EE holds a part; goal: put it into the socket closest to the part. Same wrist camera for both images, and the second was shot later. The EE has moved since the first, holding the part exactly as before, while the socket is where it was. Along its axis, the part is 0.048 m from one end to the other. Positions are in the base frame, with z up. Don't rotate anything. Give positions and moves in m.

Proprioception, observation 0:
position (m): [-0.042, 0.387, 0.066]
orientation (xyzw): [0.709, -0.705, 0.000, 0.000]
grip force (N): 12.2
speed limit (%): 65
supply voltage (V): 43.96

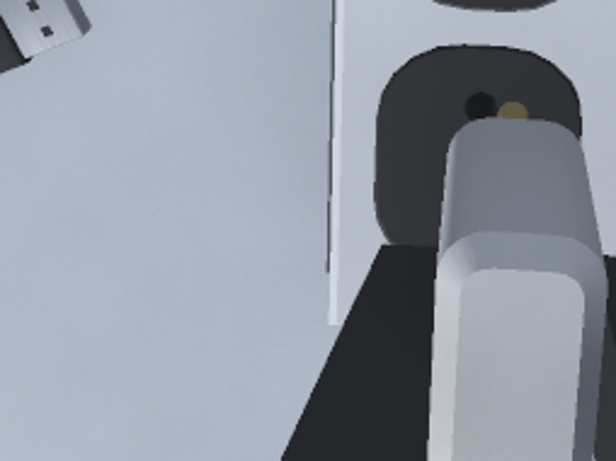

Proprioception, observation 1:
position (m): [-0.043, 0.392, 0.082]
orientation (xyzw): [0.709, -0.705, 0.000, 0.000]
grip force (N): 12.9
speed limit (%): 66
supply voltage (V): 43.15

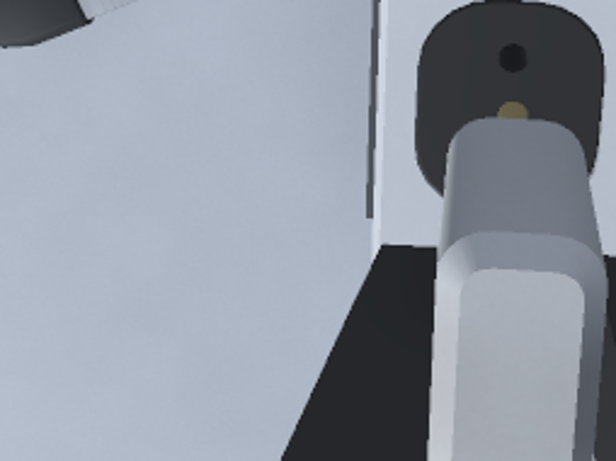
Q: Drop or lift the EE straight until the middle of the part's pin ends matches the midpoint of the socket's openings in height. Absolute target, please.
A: [-0.043, 0.392, 0.063]
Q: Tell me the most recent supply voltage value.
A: 43.15 V
